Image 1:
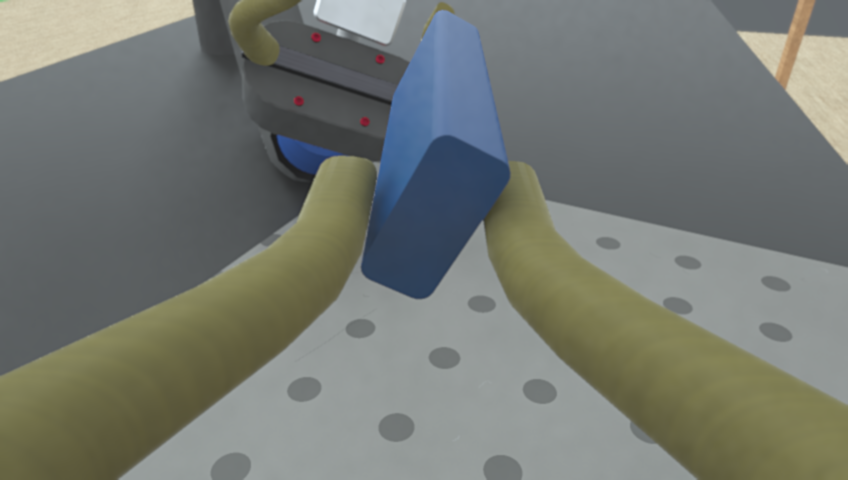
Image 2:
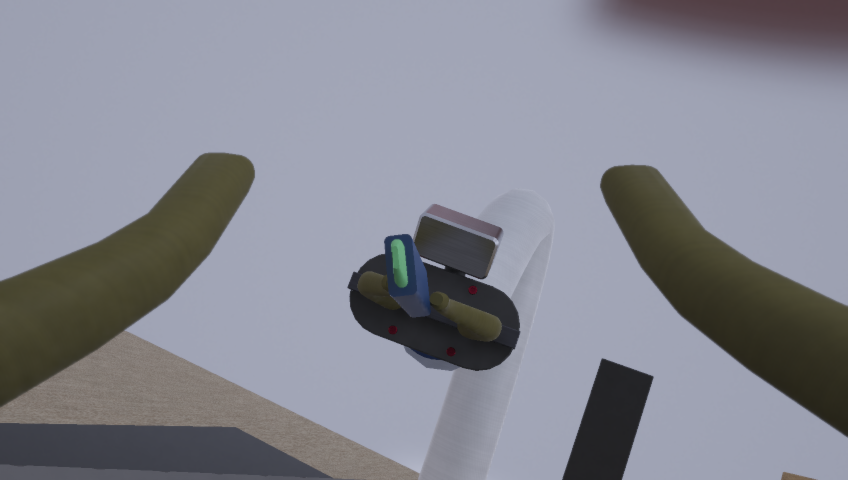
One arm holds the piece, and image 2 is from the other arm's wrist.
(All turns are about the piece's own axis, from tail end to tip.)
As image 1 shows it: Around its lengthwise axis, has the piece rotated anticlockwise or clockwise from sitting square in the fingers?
Clockwise
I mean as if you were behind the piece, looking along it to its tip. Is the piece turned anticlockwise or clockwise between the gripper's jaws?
Clockwise
